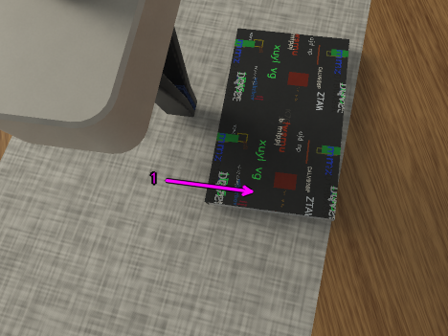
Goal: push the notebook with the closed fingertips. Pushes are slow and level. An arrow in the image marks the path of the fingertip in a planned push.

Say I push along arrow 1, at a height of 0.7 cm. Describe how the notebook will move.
It slides, and turns counterclockwise by about 20° (seen from above).
